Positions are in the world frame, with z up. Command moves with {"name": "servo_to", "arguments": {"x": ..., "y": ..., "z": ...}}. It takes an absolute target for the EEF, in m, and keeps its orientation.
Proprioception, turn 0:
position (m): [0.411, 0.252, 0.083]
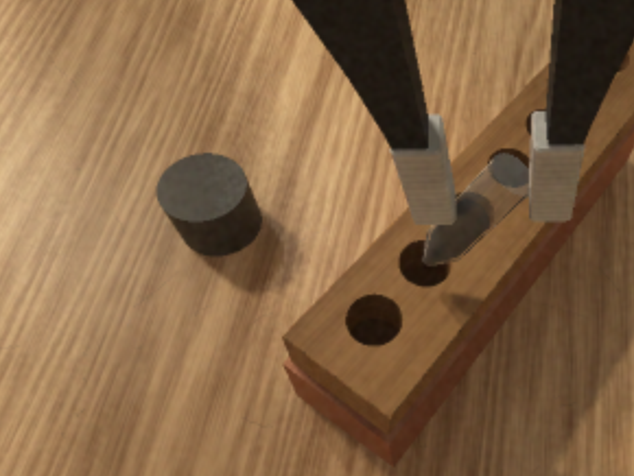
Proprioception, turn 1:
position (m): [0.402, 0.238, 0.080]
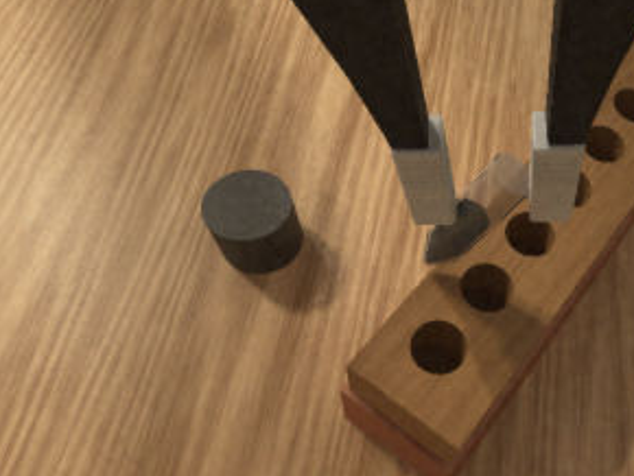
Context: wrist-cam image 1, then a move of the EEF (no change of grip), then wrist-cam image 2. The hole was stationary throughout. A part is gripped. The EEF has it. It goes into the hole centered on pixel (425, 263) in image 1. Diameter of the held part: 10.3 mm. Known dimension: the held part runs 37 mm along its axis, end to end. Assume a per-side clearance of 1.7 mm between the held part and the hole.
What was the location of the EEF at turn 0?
[0.411, 0.252, 0.083]
